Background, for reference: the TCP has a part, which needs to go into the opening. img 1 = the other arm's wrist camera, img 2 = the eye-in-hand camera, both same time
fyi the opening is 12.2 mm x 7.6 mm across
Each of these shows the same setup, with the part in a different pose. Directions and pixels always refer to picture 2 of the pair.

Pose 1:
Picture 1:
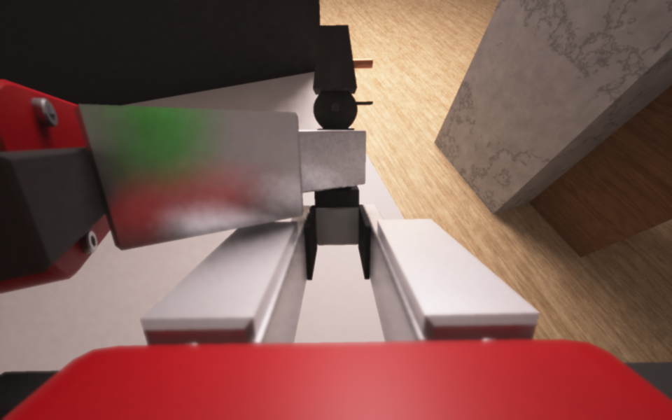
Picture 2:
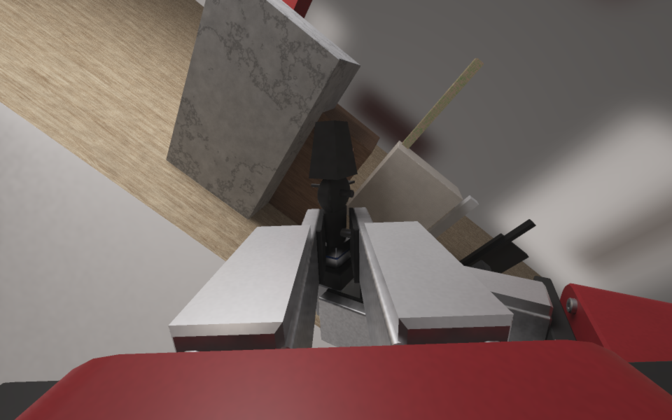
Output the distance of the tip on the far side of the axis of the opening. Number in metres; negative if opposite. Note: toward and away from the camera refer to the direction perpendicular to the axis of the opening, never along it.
0.0000
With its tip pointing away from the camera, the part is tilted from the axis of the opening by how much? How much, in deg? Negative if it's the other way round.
0
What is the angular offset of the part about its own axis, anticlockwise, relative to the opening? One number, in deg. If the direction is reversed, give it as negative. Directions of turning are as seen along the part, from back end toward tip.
0
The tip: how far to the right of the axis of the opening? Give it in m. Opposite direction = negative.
0.0000
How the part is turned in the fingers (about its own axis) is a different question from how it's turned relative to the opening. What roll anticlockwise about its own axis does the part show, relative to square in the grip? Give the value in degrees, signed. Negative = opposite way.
-32
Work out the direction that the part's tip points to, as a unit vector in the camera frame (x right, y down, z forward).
[0.04, 0.96, 0.27]
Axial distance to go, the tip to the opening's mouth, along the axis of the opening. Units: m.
0.0002 m

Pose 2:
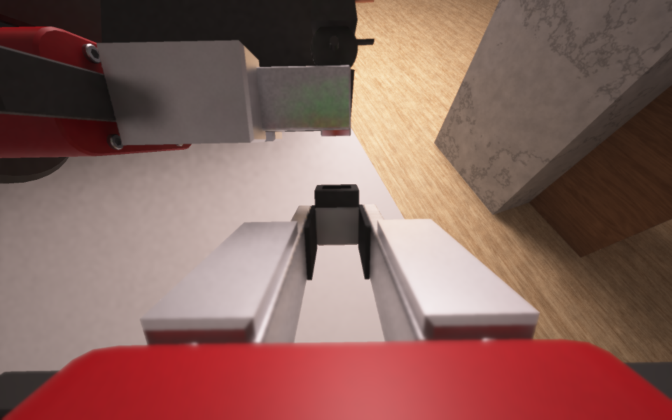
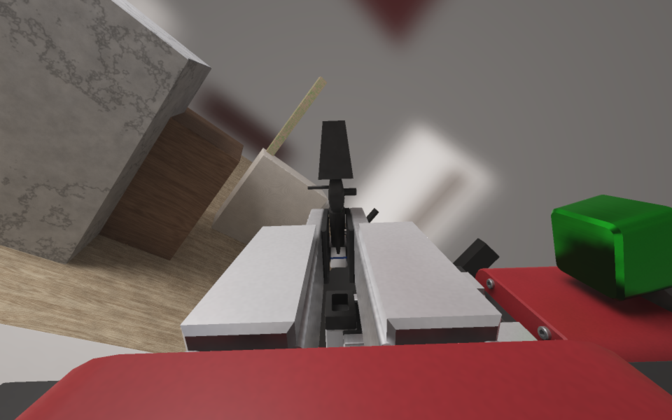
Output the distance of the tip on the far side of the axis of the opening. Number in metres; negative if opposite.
0.0000
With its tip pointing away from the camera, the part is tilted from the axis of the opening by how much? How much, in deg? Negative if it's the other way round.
0
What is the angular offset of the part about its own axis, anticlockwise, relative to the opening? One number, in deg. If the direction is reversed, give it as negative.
0
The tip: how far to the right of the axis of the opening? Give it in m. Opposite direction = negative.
0.0000
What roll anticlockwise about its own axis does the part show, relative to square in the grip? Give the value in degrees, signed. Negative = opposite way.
0
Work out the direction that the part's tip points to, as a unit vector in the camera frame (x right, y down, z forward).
[0.03, 0.96, 0.27]
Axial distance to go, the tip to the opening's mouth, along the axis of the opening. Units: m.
0.0205 m

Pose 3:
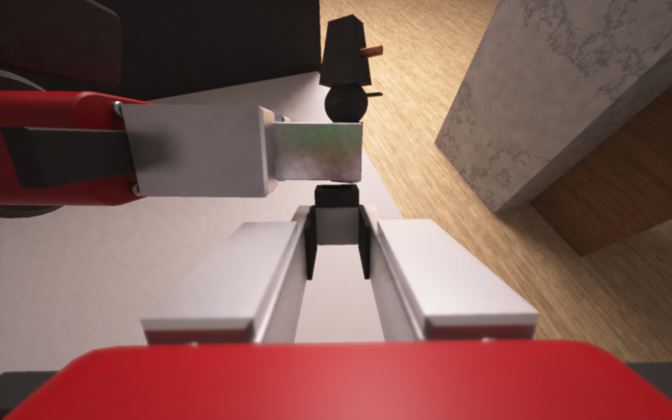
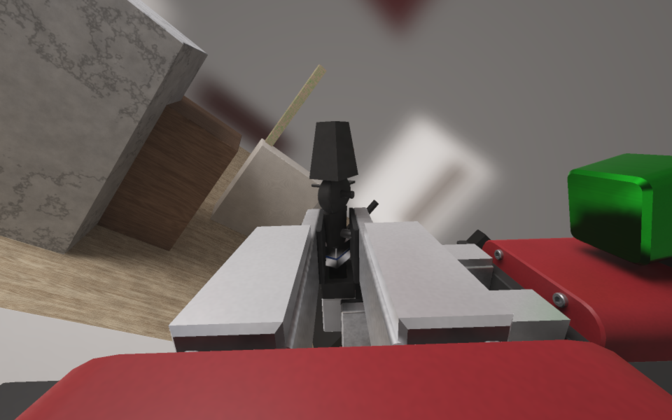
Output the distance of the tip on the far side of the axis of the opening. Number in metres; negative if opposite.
0.0038
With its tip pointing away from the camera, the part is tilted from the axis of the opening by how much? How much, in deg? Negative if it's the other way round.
0
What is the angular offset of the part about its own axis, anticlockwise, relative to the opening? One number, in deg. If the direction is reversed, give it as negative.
-32
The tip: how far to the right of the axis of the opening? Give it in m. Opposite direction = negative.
-0.0001
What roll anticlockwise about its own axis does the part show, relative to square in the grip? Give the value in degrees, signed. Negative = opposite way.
-32
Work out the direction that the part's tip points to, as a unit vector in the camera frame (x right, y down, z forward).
[0.03, 0.96, 0.29]
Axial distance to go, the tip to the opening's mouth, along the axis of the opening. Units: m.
0.0023 m

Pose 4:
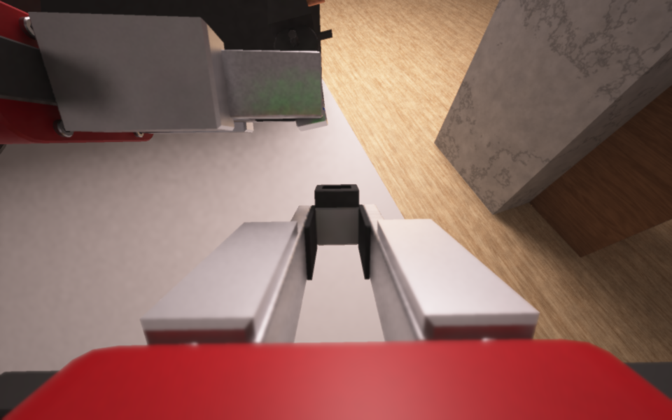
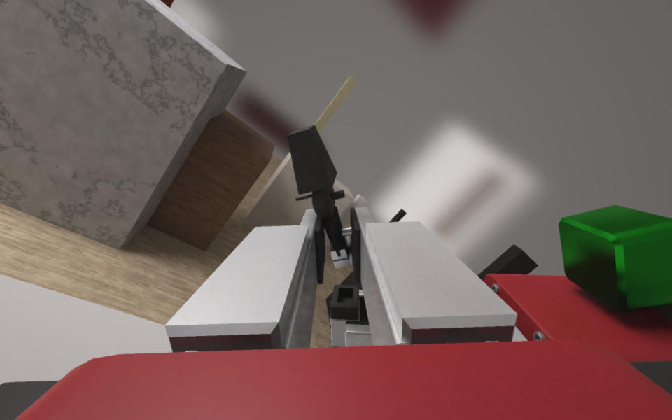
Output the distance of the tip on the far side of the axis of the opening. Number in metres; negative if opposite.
-0.0088
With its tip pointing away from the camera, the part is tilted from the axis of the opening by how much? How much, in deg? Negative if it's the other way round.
10
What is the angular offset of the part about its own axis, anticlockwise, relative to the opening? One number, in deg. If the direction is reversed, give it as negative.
-1
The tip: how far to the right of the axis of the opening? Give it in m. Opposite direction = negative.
0.0001
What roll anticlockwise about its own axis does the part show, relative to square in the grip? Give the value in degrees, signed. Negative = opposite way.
-7
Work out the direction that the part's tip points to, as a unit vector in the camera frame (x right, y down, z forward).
[0.28, 0.87, 0.41]
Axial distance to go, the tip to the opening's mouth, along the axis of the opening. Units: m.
0.0243 m

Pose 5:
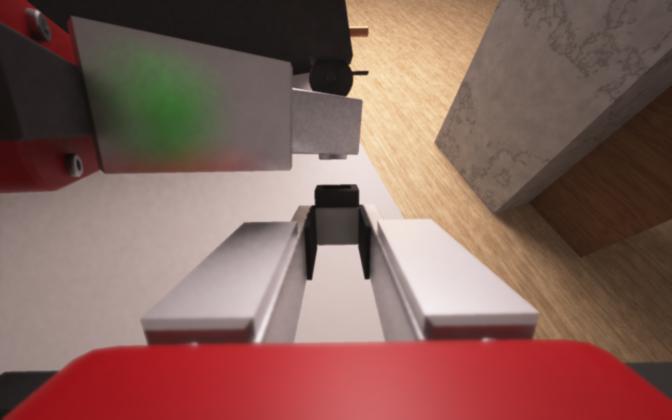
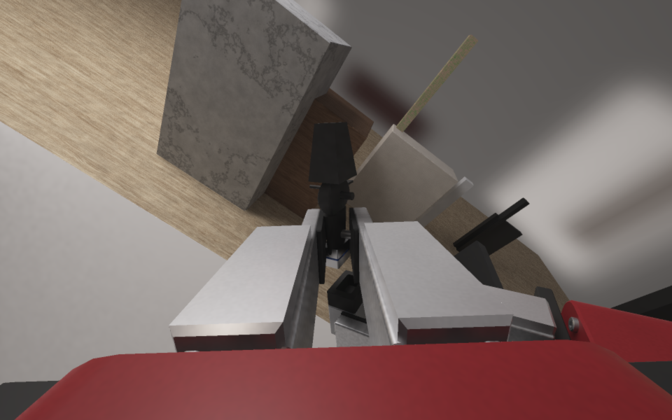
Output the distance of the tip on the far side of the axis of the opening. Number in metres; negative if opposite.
0.0009
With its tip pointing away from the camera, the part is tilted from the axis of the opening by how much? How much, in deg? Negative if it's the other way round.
1
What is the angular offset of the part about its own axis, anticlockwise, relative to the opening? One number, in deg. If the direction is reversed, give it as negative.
2
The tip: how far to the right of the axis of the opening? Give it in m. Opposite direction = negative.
-0.0045
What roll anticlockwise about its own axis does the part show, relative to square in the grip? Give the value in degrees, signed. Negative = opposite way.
-29
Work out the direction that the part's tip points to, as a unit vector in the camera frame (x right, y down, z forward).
[0.04, 0.94, 0.35]
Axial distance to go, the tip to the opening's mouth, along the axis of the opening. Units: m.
0.0114 m
